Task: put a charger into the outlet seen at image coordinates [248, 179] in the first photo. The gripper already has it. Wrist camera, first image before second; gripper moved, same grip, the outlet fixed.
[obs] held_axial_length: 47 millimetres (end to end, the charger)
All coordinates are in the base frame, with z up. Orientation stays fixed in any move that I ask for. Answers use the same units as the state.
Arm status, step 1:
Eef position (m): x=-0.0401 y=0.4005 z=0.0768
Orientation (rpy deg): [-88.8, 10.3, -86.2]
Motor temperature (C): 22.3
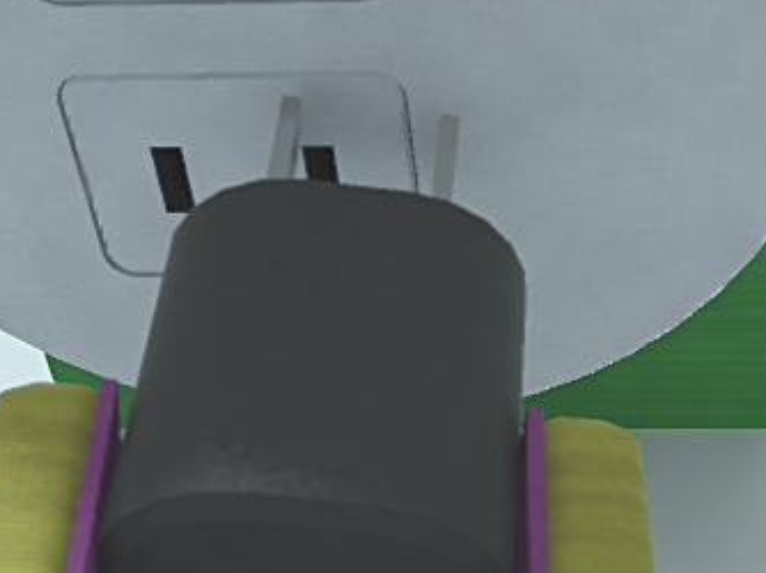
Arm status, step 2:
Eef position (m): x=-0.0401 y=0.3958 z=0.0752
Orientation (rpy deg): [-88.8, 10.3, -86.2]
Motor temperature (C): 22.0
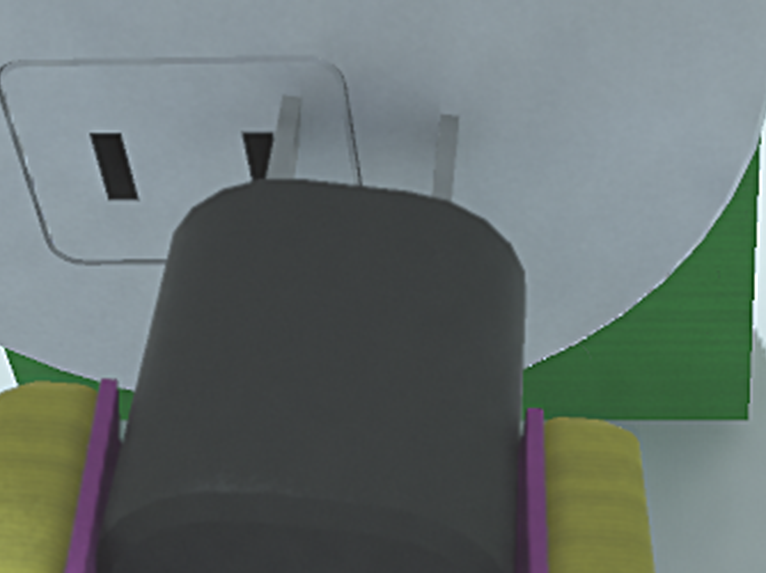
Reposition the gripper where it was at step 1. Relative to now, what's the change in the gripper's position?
x=0.0000 y=0.0047 z=0.0016

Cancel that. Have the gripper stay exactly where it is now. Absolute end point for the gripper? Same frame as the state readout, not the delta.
x=-0.0401 y=0.3958 z=0.0752
